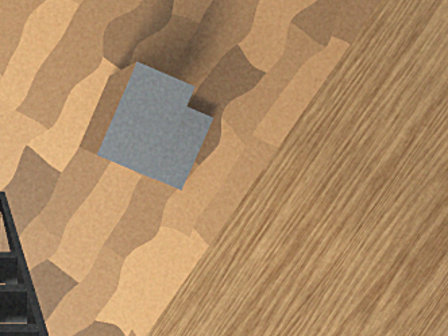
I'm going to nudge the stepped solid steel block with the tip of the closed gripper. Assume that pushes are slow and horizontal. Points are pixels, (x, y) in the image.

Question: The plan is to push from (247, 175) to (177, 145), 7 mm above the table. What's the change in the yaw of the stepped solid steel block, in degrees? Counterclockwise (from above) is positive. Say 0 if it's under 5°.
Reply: 0
